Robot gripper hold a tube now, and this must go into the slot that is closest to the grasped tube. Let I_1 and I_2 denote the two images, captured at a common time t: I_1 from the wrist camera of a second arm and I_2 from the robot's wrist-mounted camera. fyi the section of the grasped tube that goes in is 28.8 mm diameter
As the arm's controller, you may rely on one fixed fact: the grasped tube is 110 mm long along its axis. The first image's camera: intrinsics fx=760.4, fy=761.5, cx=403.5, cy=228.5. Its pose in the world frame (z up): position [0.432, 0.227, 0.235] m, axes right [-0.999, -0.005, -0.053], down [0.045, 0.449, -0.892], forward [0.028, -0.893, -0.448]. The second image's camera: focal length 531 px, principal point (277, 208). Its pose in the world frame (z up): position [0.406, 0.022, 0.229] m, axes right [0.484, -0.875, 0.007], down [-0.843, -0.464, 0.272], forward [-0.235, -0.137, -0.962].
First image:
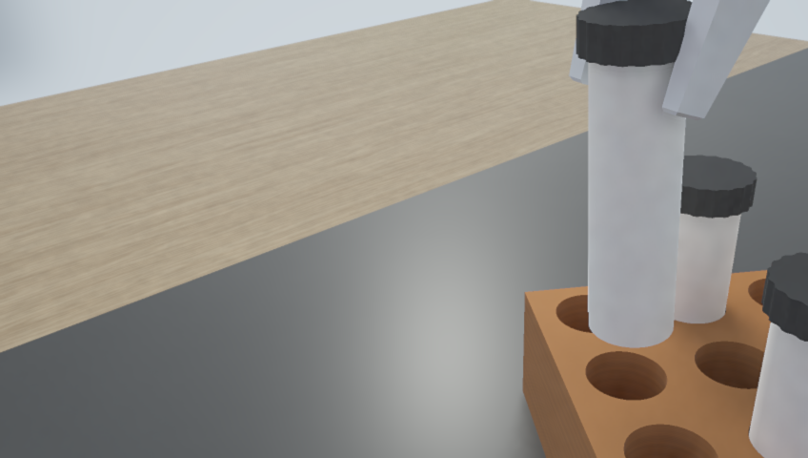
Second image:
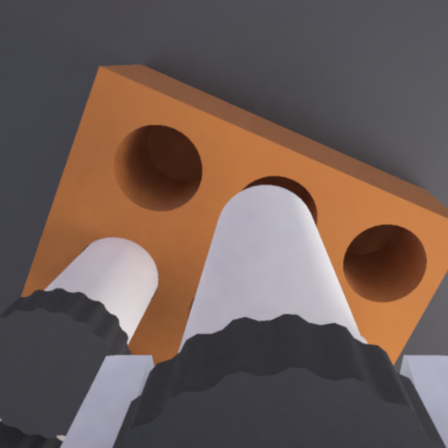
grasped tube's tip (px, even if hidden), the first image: (630, 325)
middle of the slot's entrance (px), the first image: (625, 374)
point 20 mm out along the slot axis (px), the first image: (630, 330)
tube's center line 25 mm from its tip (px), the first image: (632, 264)
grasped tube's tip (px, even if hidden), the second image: (265, 232)
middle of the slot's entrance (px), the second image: (274, 217)
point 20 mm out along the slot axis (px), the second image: (274, 236)
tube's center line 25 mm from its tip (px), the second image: (266, 258)
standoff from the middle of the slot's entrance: 24.4 mm
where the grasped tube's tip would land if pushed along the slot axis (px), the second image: (266, 209)
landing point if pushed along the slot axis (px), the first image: (624, 381)
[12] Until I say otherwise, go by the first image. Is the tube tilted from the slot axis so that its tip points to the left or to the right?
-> right
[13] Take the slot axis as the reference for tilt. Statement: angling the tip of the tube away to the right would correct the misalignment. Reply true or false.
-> false
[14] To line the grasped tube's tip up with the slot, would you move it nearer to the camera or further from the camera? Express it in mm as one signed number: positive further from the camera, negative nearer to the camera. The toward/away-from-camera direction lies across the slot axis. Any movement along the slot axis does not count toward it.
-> 4.0
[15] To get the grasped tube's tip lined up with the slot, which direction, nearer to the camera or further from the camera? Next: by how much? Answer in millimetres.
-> further, 4.0 mm
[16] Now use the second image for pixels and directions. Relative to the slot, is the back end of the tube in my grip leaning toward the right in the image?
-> Yes
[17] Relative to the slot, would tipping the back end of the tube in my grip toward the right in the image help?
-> No
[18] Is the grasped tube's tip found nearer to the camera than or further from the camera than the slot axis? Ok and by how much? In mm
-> nearer, 2.9 mm
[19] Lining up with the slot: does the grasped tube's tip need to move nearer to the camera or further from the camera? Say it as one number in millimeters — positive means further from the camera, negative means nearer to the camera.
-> 2.9
